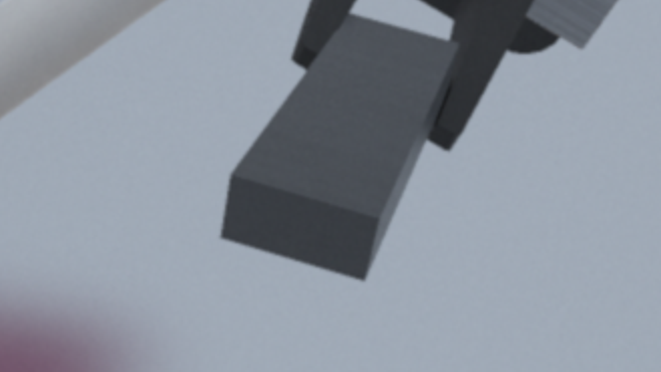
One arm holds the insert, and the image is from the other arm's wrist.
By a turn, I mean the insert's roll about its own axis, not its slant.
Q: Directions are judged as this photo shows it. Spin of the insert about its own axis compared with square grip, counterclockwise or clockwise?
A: Counterclockwise
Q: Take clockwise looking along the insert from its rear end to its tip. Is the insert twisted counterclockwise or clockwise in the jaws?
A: Clockwise
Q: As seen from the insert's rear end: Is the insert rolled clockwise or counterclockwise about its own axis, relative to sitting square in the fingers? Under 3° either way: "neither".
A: Clockwise
